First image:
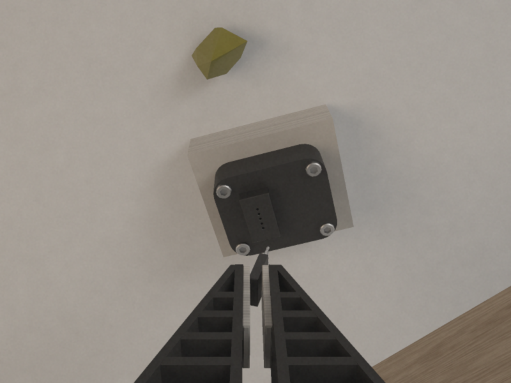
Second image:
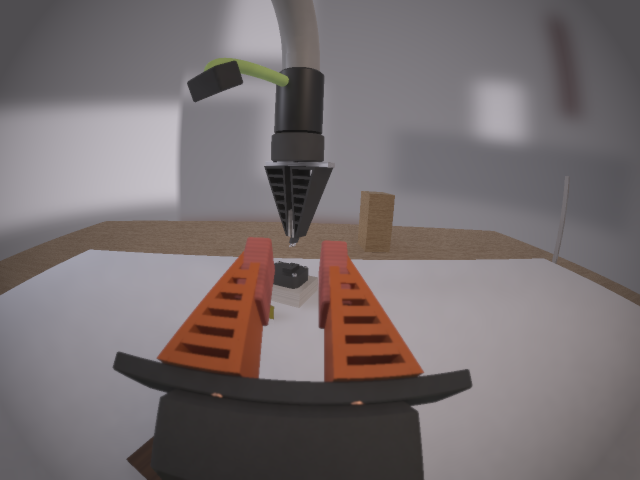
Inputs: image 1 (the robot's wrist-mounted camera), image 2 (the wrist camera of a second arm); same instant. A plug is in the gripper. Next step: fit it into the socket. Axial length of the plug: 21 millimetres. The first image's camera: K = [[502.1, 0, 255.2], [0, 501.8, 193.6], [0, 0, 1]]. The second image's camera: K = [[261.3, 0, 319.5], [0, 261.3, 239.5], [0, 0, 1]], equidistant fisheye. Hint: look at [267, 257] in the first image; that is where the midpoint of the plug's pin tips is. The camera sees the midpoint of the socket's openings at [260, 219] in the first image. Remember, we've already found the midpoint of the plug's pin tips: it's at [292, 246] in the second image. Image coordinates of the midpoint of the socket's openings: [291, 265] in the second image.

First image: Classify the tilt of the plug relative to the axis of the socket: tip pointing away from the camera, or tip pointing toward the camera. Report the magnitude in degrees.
Toward, 2.1°
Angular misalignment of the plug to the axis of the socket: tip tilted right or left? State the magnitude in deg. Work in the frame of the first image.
Right, 18.2°
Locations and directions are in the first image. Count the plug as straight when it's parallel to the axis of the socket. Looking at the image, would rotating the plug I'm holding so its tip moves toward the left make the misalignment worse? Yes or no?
No
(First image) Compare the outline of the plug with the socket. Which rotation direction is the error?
Clockwise
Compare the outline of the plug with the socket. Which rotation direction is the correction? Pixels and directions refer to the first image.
Counterclockwise
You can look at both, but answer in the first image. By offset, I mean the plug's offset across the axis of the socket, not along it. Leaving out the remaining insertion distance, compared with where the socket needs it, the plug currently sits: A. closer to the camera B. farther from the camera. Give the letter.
B
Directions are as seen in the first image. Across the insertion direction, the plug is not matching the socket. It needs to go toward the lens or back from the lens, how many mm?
Toward the lens, 3 mm.
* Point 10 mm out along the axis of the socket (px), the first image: [261, 231]
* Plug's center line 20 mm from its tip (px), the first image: [254, 290]
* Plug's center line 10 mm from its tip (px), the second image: [294, 240]
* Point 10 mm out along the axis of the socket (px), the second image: [291, 258]
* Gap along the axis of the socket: 25 mm
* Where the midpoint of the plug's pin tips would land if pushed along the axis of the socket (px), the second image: [291, 264]
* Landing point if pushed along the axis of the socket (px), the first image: [264, 224]
